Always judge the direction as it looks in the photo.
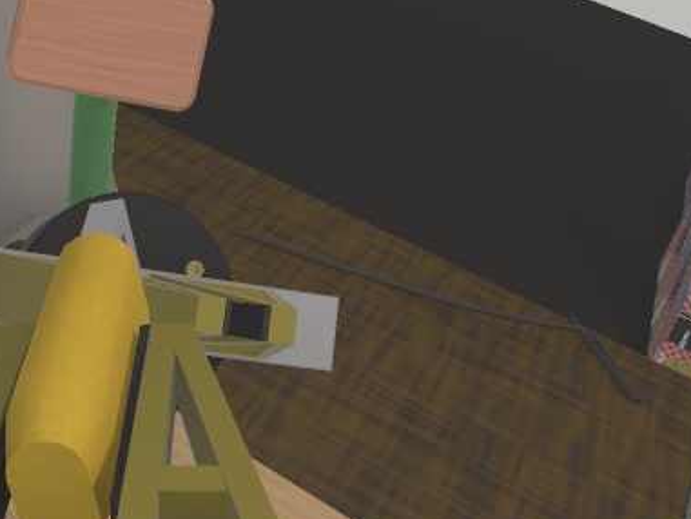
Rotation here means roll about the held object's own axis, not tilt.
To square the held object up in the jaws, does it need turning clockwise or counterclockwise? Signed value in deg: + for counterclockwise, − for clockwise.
-11
